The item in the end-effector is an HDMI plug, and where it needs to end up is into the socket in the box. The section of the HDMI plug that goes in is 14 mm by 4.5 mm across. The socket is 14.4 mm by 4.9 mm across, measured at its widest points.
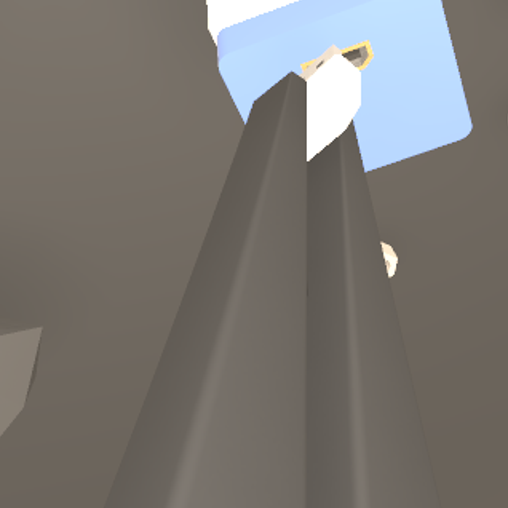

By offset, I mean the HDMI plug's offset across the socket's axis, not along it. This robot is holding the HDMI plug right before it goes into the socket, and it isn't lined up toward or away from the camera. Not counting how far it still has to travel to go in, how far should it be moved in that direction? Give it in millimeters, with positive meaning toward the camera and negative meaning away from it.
-4.4 mm

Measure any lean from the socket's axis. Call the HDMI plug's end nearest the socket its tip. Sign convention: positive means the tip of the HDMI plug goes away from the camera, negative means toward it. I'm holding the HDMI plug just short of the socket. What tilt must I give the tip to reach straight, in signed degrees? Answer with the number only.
-5

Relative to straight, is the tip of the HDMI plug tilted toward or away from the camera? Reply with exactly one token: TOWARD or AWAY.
AWAY

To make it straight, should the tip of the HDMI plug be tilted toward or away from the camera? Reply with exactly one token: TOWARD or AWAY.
TOWARD

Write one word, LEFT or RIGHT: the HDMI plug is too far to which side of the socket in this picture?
LEFT

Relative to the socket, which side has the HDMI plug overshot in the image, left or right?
Left

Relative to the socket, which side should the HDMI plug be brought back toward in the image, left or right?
Right

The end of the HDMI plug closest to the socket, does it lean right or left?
It leans right.

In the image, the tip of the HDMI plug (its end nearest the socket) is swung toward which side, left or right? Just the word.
right

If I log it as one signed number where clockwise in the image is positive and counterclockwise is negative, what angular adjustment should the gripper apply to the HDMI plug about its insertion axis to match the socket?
29°
